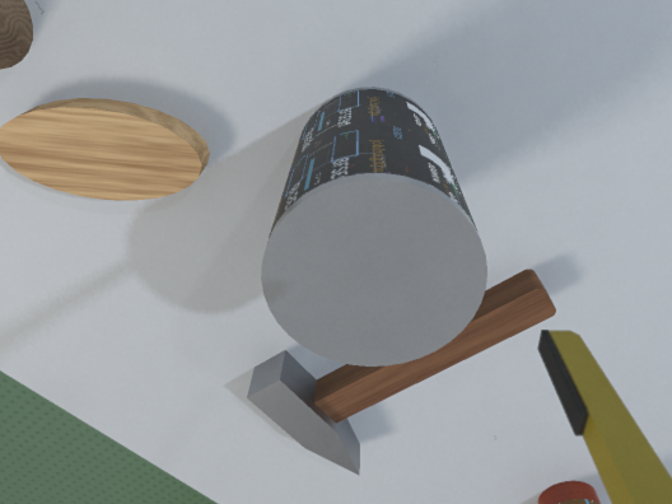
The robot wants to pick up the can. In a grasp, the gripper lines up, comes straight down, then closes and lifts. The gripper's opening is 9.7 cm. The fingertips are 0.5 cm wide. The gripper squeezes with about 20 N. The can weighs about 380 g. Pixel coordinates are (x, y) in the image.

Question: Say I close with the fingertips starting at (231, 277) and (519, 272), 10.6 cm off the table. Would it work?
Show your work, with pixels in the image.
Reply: Way in: clear.
The fingers overlap it by 0.4 cm from their tips.
Width at the pads: 7.3 cm
Once gripped, the pads press on it head-on.
Weight: about 380 g
Center of mass: (371, 207), 0.2 cm horizontally from the middle of where it's gripped
The pads can hold that.
Answer: Yes
